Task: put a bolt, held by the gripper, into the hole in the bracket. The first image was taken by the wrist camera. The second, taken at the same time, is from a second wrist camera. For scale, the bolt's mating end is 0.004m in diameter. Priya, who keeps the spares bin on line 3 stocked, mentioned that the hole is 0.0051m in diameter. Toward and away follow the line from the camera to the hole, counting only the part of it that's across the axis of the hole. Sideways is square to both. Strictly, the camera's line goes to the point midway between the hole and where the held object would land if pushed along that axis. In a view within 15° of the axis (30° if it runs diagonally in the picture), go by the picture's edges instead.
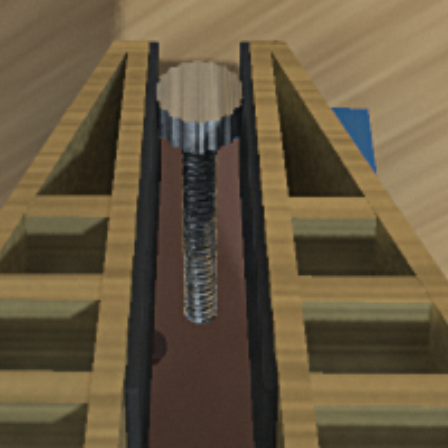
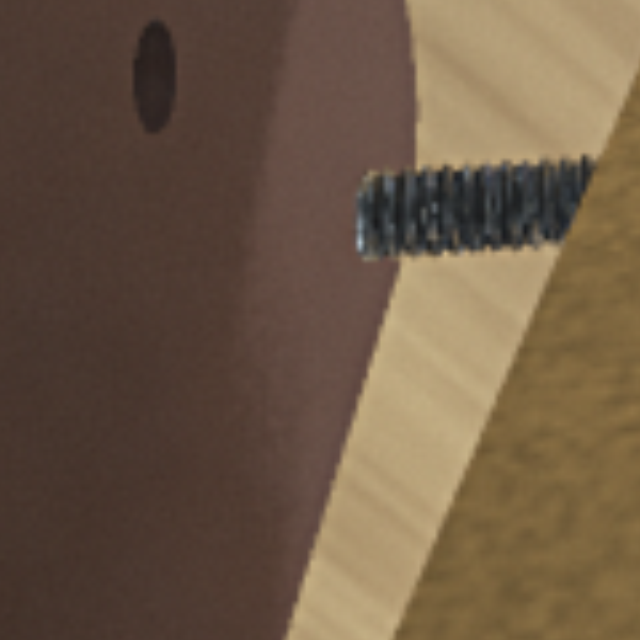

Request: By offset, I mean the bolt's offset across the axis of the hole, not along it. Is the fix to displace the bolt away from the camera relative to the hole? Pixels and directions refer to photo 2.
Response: No
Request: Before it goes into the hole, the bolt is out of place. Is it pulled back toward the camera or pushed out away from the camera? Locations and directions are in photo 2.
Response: Pushed out
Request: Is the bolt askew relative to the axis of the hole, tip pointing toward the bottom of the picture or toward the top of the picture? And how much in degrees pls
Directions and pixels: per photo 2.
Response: up, 2°
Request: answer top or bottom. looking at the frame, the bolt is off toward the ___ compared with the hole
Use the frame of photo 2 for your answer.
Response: bottom
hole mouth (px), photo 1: (146, 347)
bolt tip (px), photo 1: (200, 310)
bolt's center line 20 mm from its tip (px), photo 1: (199, 177)
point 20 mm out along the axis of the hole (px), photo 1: (135, 222)
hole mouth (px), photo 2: (155, 76)
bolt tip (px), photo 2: (364, 216)
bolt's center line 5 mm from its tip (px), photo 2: (471, 208)
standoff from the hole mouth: 9 mm
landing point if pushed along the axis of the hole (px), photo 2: (176, 236)
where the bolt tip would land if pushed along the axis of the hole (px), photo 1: (203, 365)
